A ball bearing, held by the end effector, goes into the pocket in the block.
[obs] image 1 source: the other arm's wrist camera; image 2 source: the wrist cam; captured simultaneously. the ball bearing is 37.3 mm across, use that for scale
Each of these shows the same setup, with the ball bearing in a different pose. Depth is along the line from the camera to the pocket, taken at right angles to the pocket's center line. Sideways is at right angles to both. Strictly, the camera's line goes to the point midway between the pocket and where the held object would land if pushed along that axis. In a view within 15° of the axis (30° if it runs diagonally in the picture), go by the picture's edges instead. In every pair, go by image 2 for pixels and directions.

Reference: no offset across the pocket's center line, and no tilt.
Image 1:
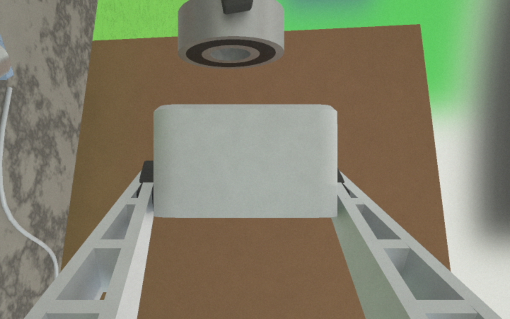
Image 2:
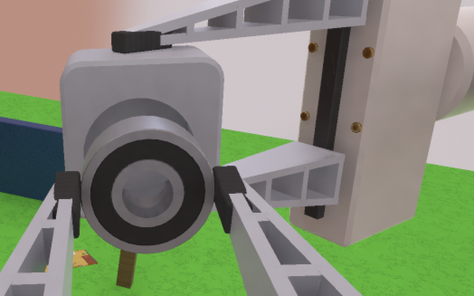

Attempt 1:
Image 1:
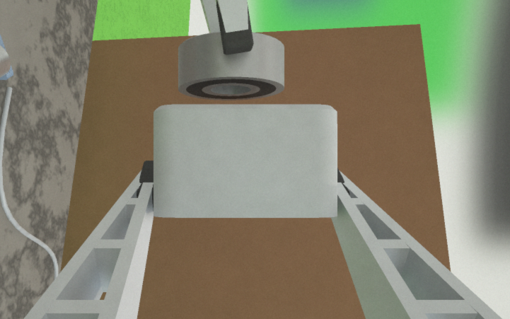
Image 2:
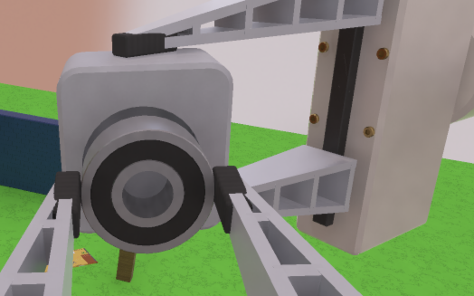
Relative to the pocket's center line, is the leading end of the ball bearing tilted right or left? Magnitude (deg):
Left, 0.1°
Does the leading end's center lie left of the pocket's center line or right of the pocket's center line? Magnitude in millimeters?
0.0 mm
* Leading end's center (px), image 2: x=144, y=176
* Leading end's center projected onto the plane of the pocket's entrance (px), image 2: x=141, y=165

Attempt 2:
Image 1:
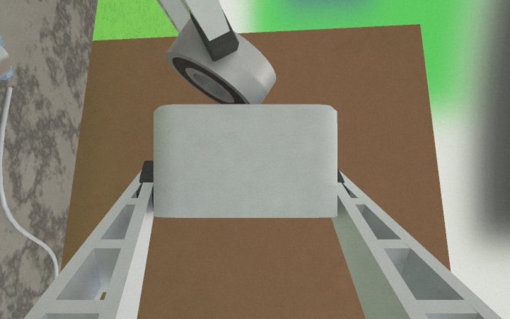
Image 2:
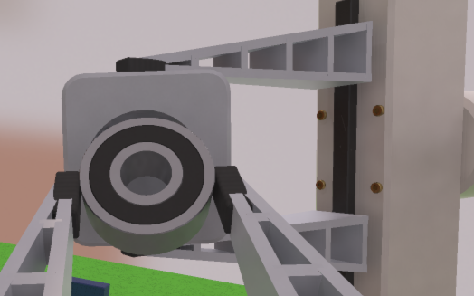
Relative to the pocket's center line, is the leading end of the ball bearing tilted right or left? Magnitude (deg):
Right, 3.4°
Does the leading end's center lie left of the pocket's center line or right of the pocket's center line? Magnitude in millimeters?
Right, 0.4 mm
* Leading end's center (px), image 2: x=146, y=196
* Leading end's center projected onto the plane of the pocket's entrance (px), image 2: x=145, y=193

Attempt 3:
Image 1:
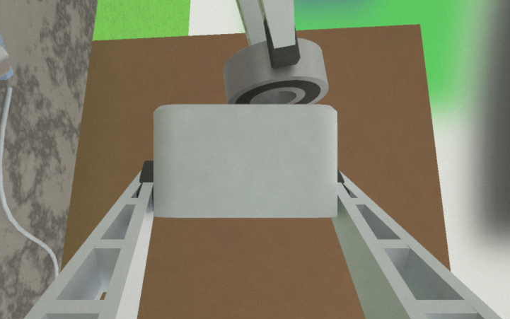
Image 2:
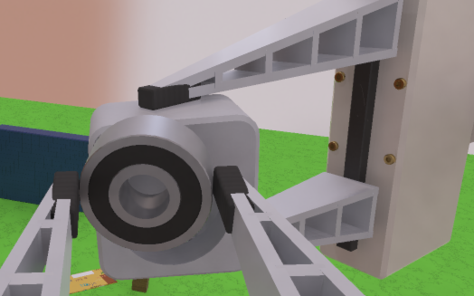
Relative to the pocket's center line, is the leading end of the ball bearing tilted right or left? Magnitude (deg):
Right, 12.1°
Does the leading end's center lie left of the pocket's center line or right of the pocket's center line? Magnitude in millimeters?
Left, 3.8 mm
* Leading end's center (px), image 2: x=149, y=173
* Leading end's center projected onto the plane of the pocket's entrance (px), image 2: x=147, y=164

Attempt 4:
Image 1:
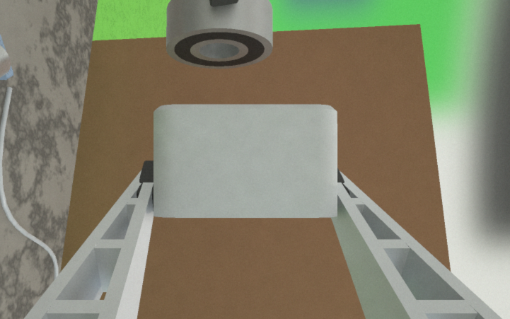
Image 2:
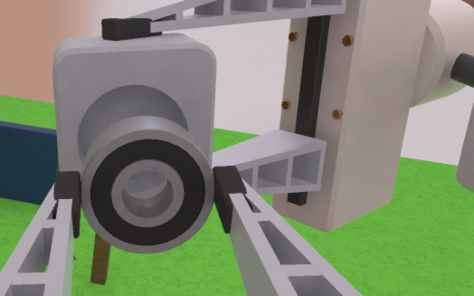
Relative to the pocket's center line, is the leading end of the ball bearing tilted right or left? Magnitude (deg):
Right, 3.2°
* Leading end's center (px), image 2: x=144, y=176
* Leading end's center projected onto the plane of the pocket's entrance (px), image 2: x=134, y=152
